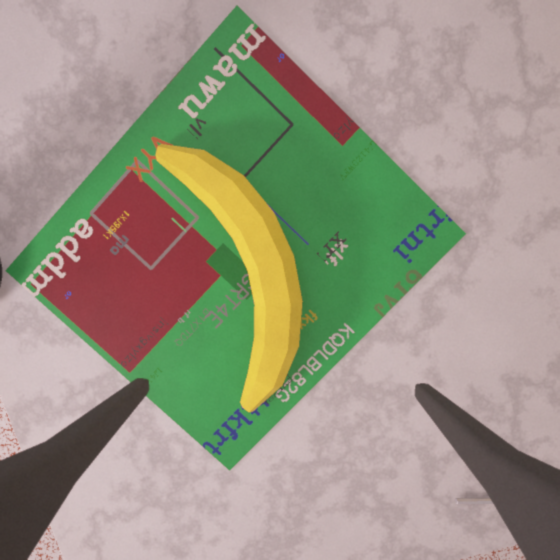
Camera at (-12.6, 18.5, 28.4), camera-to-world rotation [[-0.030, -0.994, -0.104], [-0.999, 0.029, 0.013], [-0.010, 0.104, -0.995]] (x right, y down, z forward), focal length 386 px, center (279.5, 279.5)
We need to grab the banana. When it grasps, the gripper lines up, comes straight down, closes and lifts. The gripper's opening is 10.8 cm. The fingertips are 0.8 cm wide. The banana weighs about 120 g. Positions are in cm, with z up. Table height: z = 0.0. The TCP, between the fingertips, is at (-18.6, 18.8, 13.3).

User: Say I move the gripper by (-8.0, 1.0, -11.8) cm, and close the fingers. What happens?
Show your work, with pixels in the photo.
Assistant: Open fingertips: (198, 431) and (345, 433)
Their height above the table: 1.4 cm
Way in: clear.
Between the pads: nothing. They close 1.8 cm to the side of it.
Answer: The fingers miss it, and close on air.
